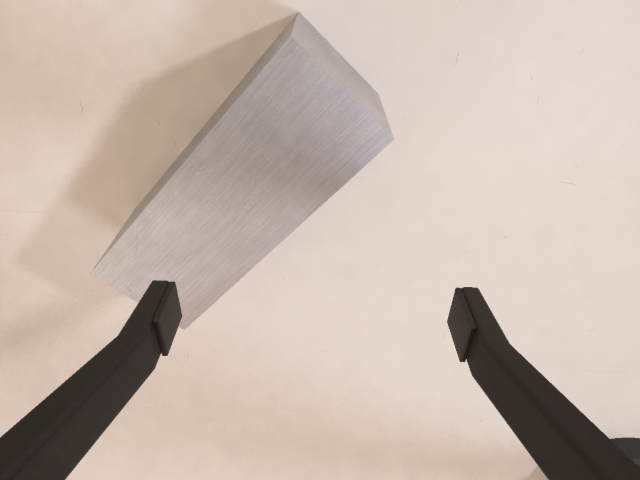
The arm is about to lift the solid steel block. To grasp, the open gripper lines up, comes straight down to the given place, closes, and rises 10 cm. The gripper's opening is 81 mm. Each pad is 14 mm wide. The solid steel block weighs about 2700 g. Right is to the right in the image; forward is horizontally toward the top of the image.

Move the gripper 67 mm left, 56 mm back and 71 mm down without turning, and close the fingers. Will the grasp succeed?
No.

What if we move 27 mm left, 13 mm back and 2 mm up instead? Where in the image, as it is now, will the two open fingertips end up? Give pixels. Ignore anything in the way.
(97, 332) and (357, 338)

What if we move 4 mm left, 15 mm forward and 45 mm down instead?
(193, 183) and (416, 189)

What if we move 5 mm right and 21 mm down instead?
(211, 258) and (451, 263)

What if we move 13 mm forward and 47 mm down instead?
(207, 185) and (426, 190)
